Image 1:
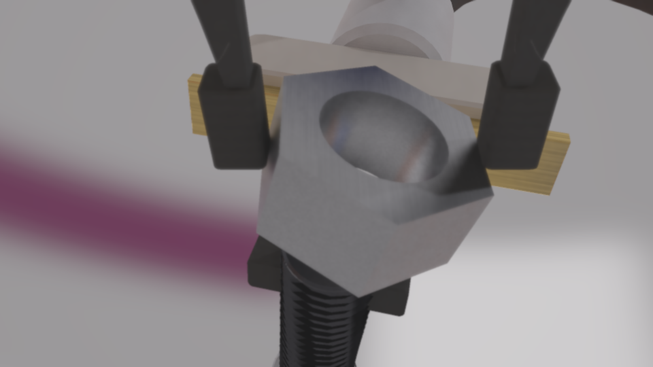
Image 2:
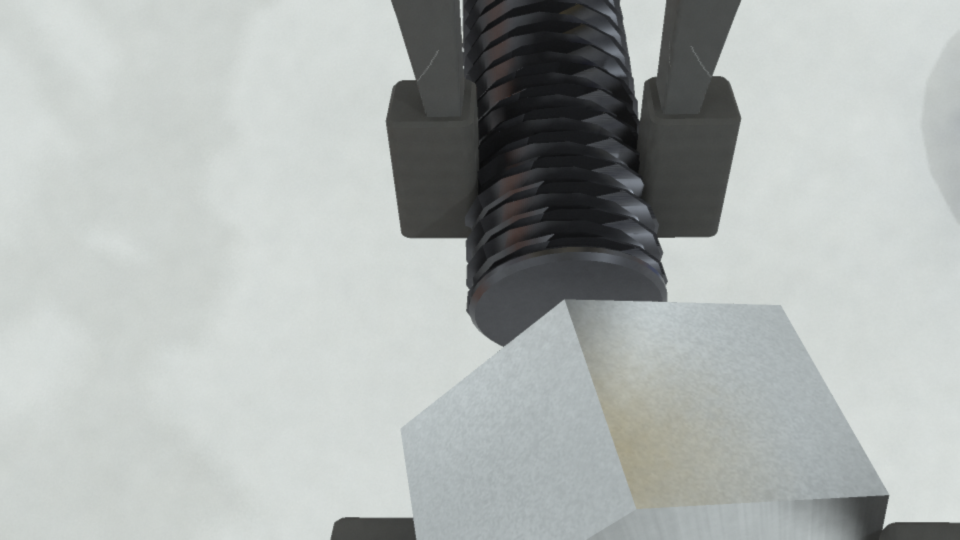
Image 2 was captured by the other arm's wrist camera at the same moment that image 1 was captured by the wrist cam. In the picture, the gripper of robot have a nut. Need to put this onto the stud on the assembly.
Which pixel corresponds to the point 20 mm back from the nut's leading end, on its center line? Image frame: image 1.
[384, 135]

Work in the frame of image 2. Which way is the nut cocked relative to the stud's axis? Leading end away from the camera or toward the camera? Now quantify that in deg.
away, 8°

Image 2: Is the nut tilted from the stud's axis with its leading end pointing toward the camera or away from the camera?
away

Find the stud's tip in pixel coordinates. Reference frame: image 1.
[332, 243]

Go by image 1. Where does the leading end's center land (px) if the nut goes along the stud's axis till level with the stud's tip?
[345, 244]

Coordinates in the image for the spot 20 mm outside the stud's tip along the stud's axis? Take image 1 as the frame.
[340, 189]

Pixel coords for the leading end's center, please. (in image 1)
[351, 207]

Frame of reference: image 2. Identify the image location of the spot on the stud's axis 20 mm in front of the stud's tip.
[583, 479]

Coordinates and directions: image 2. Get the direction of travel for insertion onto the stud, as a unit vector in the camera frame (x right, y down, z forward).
[-0.02, -0.83, 0.55]

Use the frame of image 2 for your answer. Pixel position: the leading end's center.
[604, 421]

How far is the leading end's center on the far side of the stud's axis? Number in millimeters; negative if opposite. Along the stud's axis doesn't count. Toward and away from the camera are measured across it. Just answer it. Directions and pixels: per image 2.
-0.4

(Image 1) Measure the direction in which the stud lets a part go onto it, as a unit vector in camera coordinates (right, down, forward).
[-0.07, 0.62, 0.78]

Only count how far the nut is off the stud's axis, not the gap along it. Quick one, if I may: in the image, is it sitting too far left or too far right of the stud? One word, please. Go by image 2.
right

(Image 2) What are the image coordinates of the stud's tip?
[568, 312]

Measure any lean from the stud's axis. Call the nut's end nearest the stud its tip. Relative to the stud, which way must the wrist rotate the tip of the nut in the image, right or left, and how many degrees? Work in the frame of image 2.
Right, 11 degrees

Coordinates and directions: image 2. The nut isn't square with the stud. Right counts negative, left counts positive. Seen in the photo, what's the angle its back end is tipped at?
-11°

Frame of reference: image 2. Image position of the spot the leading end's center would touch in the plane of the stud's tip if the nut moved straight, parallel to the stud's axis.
[592, 309]
